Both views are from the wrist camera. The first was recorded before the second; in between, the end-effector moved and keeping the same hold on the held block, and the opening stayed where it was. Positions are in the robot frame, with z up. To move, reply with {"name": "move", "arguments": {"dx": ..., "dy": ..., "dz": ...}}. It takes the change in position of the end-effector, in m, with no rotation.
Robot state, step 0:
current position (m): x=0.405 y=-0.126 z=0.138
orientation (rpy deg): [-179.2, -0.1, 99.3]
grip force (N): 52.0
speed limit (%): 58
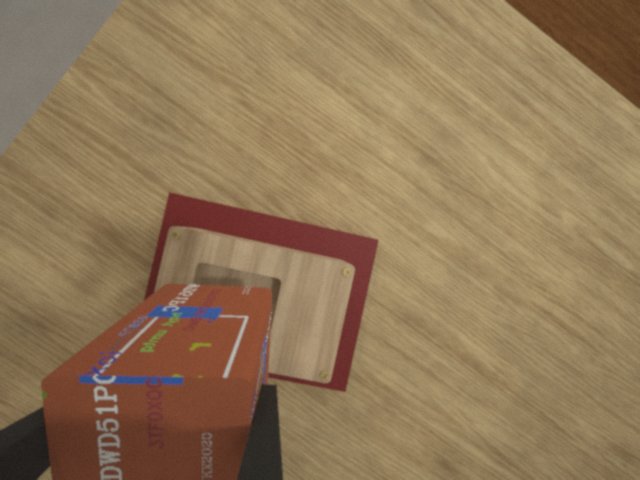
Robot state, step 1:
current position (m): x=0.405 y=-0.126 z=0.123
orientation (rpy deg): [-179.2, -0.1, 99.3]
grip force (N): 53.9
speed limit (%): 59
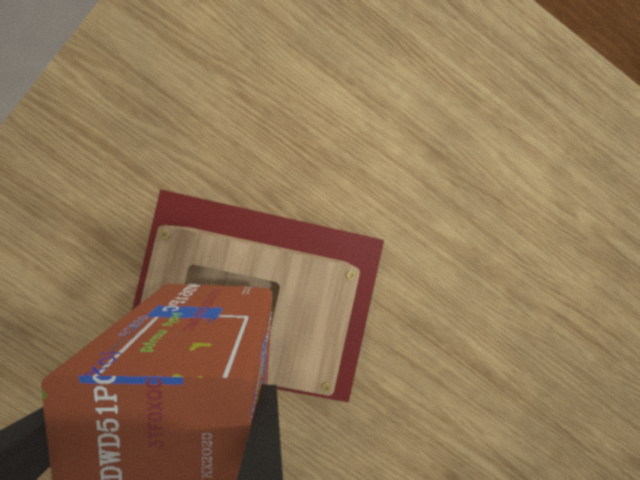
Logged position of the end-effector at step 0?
x=0.405 y=-0.126 z=0.138

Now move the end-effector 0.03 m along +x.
{"name": "move", "arguments": {"dx": 0.030, "dy": 0.000, "dz": 0.000}}

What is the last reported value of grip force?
53.9 N
